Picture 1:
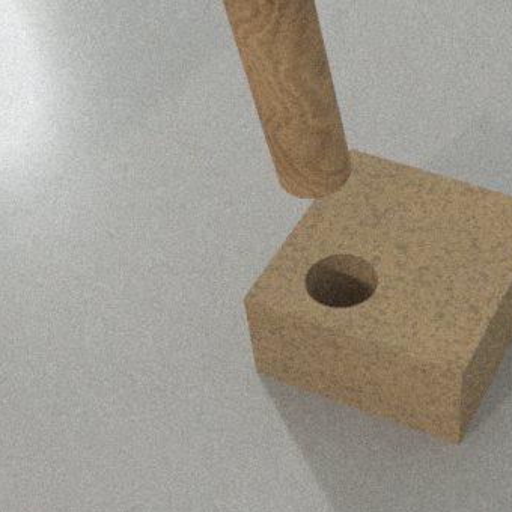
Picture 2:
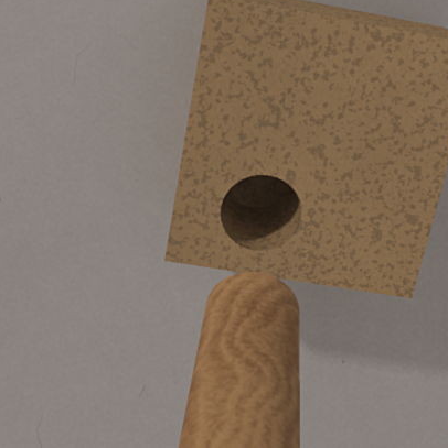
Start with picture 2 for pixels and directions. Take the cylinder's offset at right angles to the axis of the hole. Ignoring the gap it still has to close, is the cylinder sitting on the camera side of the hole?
No
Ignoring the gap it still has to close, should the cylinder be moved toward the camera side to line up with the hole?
Yes
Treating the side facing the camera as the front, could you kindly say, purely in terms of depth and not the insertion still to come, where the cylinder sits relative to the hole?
Behind it
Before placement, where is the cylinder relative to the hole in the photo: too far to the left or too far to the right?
It's too far to the left.
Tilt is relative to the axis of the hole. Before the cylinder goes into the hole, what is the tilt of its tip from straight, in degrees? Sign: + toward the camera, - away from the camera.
+6°
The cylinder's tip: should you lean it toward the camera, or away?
away
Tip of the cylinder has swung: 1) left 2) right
2
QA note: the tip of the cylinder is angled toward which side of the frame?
Right
